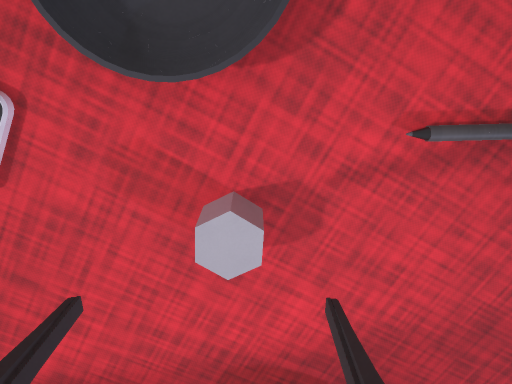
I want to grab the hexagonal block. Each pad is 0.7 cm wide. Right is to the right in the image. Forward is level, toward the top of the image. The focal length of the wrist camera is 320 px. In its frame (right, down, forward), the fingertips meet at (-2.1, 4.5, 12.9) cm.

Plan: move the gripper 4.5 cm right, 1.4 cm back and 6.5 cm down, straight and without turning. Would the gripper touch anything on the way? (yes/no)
yes

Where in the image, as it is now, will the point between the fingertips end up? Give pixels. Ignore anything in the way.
(294, 251)
